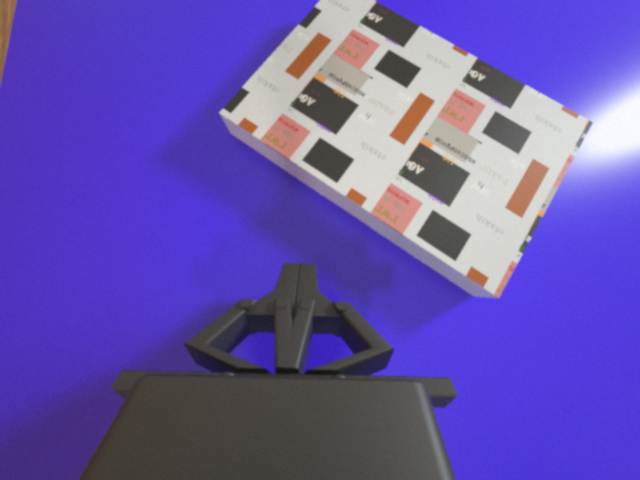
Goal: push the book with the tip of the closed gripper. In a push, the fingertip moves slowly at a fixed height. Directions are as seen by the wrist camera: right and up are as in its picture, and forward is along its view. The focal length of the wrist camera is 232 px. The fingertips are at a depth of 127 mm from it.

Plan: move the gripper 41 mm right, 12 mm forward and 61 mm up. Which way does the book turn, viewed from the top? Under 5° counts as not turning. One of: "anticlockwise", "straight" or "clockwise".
straight

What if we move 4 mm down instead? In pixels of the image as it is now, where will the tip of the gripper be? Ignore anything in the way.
(299, 280)
